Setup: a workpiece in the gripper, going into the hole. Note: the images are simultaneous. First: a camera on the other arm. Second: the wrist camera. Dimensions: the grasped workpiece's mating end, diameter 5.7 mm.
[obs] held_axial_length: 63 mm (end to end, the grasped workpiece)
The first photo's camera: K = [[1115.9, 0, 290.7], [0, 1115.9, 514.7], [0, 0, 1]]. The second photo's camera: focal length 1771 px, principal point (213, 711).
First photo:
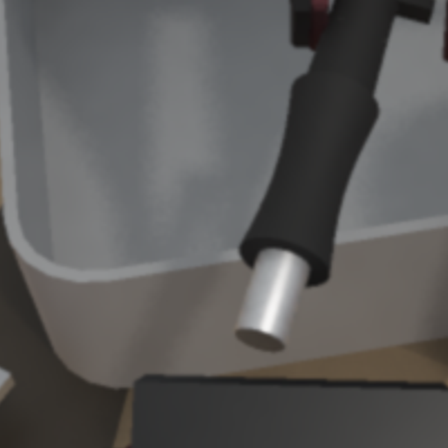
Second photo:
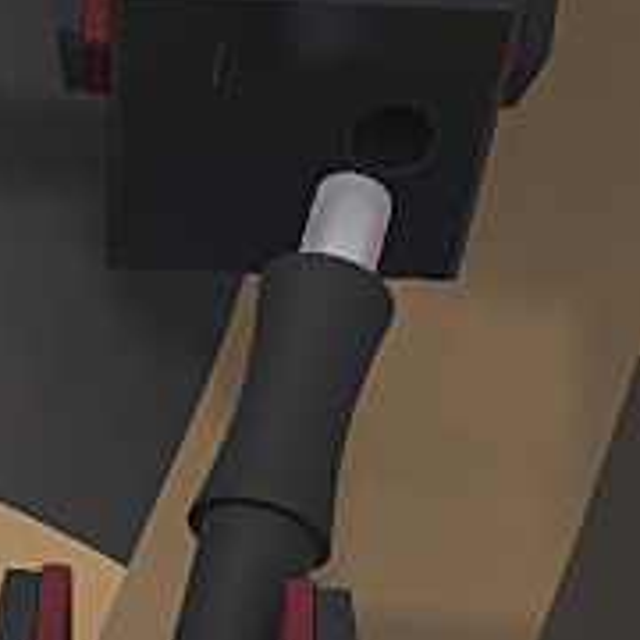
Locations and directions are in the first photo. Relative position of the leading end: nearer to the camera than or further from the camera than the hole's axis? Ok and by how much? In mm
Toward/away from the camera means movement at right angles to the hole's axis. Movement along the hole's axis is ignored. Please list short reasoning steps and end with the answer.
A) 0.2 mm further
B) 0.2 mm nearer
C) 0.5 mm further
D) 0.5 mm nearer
The first photo: leading end at (259, 340), hole at (226, 401)
The second photo: leading end at (355, 197), hole at (392, 141)
Let g be the gap along the axis, d the offset away from the first photo's camera, and s the offset to the right in the first photo
s ≈ 3.2 mm
In the first photo it looks 6.5 mm out along the axis: 0.98 g - 0.19 d = 6.5
In the second photo it looks 3.7 mm out along the axis: 0.68 g + 0.72 d - 0.12 s = 3.7
Solving: g = 6.5 mm, d = -0.5 mm
Answer: D
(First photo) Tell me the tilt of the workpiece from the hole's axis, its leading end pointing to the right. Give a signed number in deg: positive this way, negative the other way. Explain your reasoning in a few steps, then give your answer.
Leading end at (259, 340)
30 mm back along its center line: (336, 97)
If it were straight, that would be at (268, 66)
The difference has a component of 70.7 px to the right
At about 9.15 px/mm, that's 70.7 / 9.15 = 7.7 mm
Its back end leans asin(7.7 / 30) = 15° that way, so its leading end points to the left
Answer: -15
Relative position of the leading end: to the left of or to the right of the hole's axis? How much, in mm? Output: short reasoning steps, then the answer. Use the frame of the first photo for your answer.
Leading end at (259, 340), hole at (226, 401)
Gap along the axis ≈ 6.5 mm
Pushed straight in, it lands at (257, 401)
Its miss has a component of 31.0 px to the right
Scale that way ≈ 9.58 px/mm
Offset = 31.0 / 9.58 = 3.2 mm
Answer: right, 3.2 mm
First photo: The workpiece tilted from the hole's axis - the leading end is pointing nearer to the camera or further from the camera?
nearer
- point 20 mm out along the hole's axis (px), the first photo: (233, 216)
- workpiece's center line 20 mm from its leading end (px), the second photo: (291, 421)
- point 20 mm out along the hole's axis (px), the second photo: (408, 341)
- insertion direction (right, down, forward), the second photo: [-0.01, -0.87, 0.49]
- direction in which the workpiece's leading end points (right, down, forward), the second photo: [0.25, -0.90, 0.36]
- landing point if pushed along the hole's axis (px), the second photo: (351, 135)
